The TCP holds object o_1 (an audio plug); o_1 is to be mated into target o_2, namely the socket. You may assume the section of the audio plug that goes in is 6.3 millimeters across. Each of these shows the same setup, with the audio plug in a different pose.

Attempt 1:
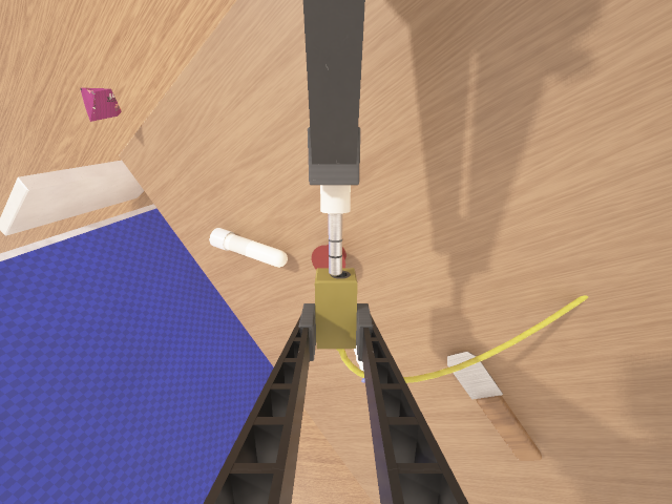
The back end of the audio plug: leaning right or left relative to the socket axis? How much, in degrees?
0.0°

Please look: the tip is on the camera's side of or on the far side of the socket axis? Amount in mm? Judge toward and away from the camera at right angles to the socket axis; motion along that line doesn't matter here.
camera's side, 3.2 mm

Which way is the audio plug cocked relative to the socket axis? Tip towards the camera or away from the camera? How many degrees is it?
0.0°
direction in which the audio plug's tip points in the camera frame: [0.00, 0.94, 0.34]

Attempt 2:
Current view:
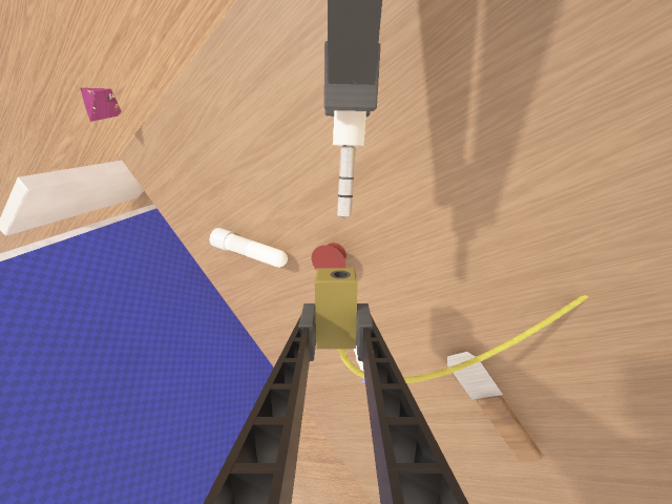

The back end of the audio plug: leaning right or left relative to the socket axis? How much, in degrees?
right, 2.7°

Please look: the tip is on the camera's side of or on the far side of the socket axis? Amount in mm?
camera's side, 0.9 mm

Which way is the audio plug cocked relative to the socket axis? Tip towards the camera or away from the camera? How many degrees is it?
towards, 2.0°
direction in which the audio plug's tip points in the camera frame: [-0.05, 0.95, 0.30]

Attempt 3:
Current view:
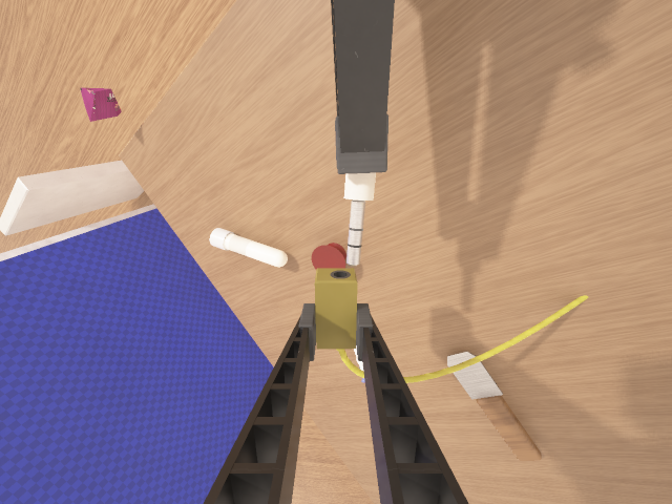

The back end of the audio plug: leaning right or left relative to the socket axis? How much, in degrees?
right, 3.6°

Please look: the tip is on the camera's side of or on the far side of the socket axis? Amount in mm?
camera's side, 3.6 mm

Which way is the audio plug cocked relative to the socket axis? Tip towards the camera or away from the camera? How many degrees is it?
towards, 4.6°
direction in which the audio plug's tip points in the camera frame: [-0.07, 0.96, 0.26]

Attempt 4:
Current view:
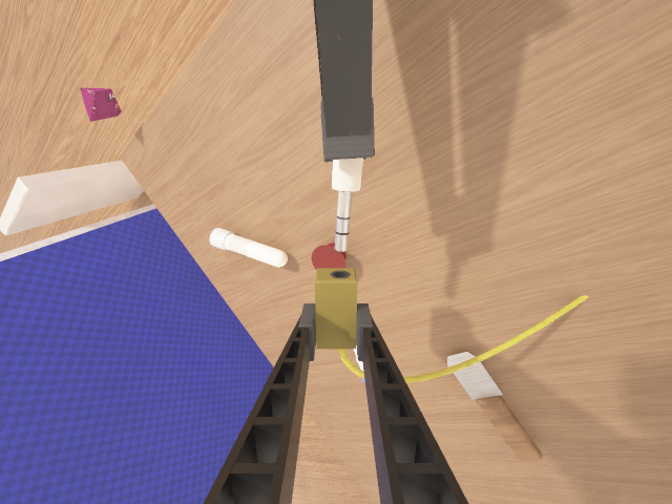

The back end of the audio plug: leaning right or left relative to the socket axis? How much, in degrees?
right, 3.8°

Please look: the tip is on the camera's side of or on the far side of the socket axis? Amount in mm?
far side, 5.0 mm

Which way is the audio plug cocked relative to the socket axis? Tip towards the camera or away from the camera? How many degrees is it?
away, 4.0°
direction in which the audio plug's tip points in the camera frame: [-0.07, 0.91, 0.40]
